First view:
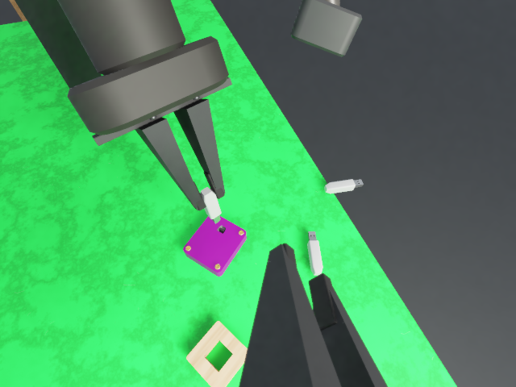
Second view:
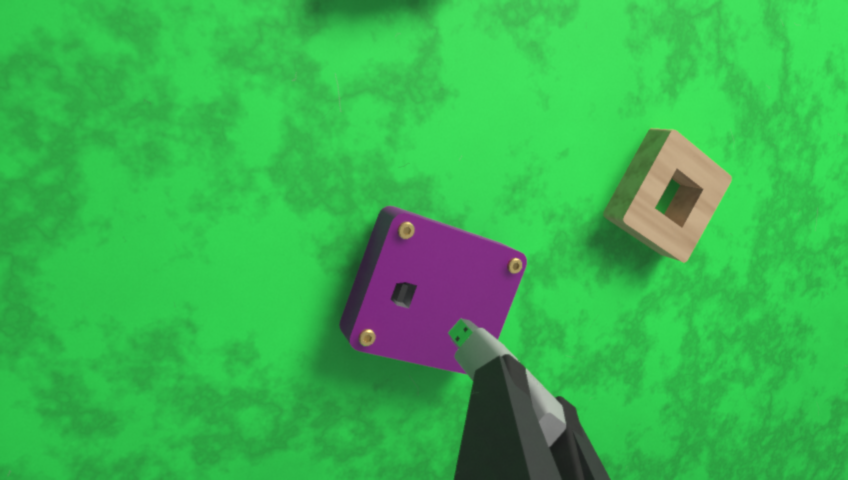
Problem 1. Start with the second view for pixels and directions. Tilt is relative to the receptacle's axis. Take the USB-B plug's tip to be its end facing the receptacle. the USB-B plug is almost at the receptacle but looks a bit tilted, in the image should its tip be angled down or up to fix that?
its tip should be angled down.

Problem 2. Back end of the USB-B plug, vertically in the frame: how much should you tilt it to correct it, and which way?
6°, up

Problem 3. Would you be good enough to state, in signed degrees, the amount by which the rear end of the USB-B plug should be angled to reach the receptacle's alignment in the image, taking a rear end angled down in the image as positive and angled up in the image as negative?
-6°

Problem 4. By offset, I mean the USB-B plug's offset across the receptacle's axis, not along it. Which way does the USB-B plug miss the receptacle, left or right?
right

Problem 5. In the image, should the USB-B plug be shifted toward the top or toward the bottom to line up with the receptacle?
Toward the top

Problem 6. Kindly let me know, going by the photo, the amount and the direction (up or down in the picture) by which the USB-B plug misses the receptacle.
Down, 1.4 mm

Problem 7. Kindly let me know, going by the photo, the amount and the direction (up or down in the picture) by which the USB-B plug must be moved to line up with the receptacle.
Up, 1.4 mm

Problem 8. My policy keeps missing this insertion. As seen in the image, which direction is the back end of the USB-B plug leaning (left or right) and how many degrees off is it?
Left, 2 degrees

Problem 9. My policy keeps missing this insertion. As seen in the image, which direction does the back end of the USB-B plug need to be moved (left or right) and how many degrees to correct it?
Right, 2 degrees

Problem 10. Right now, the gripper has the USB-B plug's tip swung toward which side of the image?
Right

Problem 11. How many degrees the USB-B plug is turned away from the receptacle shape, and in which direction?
20° clockwise
